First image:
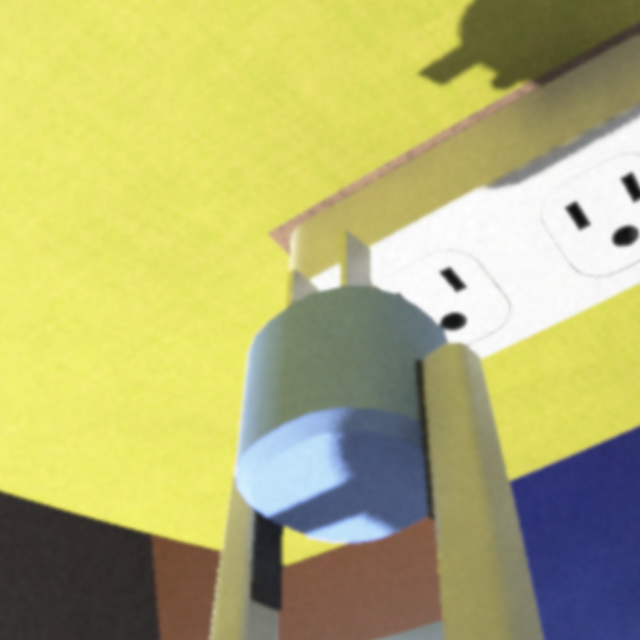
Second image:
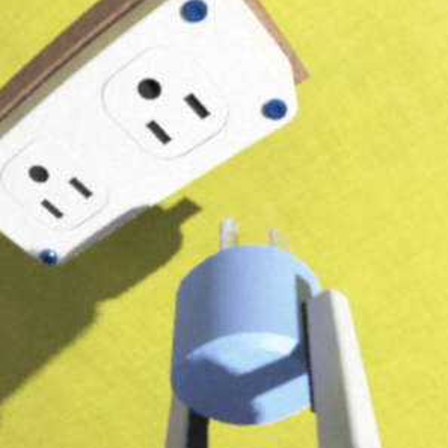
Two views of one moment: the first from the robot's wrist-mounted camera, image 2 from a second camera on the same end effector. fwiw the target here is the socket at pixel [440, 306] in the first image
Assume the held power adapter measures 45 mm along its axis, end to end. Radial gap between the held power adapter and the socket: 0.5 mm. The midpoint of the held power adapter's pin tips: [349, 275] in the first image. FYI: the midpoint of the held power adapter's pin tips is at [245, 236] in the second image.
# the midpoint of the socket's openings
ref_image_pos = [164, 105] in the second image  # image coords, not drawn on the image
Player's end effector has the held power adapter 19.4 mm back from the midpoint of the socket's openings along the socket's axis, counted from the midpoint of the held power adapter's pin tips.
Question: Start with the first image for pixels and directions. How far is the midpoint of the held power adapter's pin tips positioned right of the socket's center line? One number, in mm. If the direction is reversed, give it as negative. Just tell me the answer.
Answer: -17.2

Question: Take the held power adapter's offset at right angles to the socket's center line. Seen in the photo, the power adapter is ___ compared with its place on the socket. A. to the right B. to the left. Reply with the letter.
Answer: B

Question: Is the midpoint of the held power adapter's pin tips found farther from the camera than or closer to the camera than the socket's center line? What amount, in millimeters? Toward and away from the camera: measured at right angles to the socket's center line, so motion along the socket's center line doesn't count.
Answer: Closer, 29.0 mm

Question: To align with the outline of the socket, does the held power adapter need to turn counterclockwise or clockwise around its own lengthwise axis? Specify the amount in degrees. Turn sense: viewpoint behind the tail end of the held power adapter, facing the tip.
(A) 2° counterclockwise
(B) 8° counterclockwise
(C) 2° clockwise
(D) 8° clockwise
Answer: D

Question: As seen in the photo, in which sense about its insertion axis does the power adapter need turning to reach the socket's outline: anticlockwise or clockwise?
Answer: clockwise

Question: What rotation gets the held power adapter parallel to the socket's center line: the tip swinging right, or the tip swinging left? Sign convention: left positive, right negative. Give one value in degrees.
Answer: 1

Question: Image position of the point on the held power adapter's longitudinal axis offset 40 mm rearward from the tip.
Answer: [349, 461]

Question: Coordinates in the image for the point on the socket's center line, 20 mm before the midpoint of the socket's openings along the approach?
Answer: [449, 376]

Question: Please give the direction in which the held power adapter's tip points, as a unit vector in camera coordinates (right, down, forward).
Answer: [-0.01, -0.68, 0.73]

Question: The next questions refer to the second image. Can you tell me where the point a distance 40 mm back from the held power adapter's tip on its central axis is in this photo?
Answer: [249, 369]

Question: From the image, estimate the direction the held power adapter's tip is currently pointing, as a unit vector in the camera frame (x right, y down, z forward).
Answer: [-0.04, -0.69, 0.72]

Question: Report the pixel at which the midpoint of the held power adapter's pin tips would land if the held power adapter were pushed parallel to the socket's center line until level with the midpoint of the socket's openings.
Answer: [245, 190]

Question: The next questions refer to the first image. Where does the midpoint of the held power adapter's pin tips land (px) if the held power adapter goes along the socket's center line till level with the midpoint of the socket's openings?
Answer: [347, 208]
